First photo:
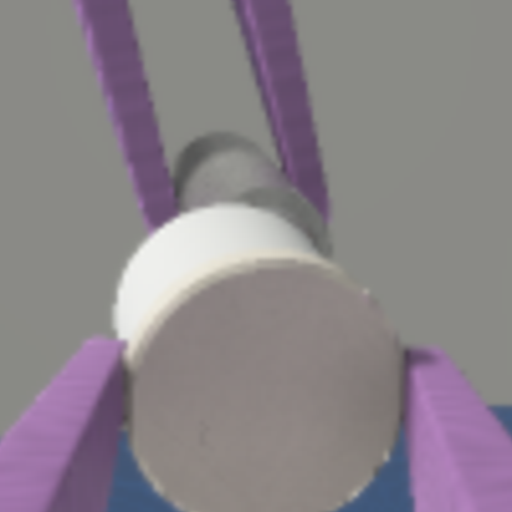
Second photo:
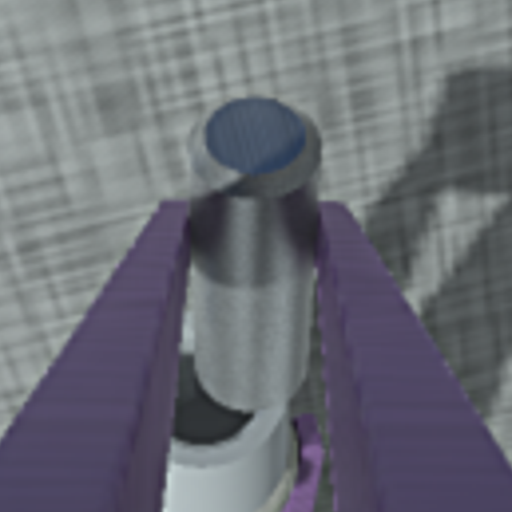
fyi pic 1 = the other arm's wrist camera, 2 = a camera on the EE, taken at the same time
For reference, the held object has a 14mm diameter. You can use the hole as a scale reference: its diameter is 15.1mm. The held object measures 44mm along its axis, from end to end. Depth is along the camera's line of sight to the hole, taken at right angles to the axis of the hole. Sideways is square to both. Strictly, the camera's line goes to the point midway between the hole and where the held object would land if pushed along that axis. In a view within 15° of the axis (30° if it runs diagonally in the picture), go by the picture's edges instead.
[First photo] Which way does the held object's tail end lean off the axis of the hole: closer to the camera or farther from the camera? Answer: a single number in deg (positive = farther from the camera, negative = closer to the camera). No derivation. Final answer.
5
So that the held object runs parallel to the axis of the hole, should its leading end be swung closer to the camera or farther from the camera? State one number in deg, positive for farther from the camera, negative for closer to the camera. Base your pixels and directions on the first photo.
5
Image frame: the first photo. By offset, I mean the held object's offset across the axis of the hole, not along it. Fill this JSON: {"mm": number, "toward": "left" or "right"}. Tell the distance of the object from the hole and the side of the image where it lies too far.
{"mm": 6, "toward": "right"}
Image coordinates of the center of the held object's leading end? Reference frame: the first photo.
(268, 256)
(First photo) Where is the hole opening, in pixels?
(225, 311)
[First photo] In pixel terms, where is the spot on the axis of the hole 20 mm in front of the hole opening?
(197, 253)
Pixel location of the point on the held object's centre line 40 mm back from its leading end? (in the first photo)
(223, 189)
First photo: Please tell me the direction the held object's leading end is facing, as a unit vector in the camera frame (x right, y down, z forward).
[0.14, 0.08, -0.99]
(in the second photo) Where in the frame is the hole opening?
(203, 385)
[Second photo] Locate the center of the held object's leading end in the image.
(251, 367)
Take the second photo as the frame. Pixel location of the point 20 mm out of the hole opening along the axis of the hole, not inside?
(196, 308)
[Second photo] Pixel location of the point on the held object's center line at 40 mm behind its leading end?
(254, 159)
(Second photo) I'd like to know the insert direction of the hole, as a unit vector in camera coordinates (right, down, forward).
[0.01, 0.70, 0.72]
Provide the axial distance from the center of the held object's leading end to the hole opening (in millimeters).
8 mm
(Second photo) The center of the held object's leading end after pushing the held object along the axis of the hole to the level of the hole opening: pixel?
(252, 397)
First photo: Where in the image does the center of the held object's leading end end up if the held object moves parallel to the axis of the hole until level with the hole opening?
(283, 280)
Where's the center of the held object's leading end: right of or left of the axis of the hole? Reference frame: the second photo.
right
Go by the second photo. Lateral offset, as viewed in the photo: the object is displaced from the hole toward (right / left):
Right
